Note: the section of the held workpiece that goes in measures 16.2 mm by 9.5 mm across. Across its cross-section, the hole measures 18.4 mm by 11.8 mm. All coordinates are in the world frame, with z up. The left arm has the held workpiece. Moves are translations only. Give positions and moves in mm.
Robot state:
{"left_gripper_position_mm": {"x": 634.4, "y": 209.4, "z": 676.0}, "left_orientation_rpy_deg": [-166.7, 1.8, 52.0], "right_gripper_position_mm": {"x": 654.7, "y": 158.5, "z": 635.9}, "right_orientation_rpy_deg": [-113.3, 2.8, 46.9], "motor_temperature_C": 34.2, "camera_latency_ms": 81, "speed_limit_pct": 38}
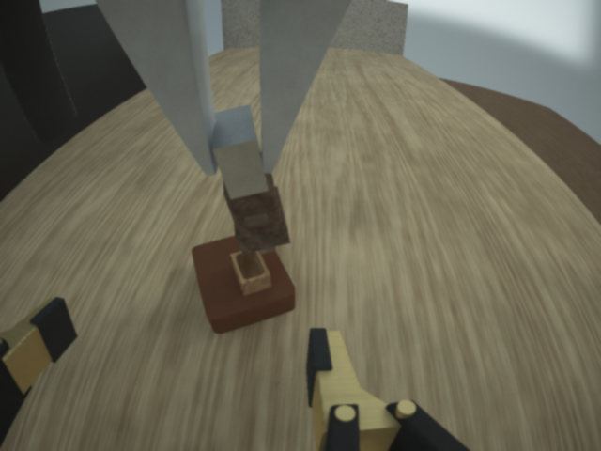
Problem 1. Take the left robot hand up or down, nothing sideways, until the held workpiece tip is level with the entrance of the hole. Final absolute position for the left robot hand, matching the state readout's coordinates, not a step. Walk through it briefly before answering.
Now at {"x": 634.4, "y": 209.4, "z": 676.0}
Move by {"x": 0.0, "y": 0.0, "z": -13.7}
x: 634.4 + 0.0 = 634.4
y: 209.4 + 0.0 = 209.4
z: 676.0 - 13.7 = 662.3
Final answer: {"x": 634.4, "y": 209.4, "z": 662.3}
